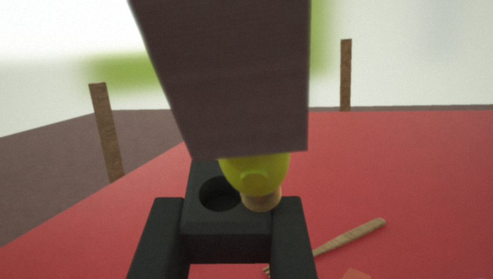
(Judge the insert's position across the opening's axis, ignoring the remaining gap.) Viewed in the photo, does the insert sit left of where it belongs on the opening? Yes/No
No

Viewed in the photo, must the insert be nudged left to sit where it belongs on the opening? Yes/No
Yes

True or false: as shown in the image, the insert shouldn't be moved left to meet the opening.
False

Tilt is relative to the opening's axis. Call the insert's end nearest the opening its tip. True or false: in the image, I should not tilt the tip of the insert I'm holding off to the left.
False

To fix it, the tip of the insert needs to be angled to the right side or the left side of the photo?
It needs to be angled to the left side.

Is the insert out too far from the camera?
No

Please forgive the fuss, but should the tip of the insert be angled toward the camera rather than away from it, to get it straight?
Yes

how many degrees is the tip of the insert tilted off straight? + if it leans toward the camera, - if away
-4°
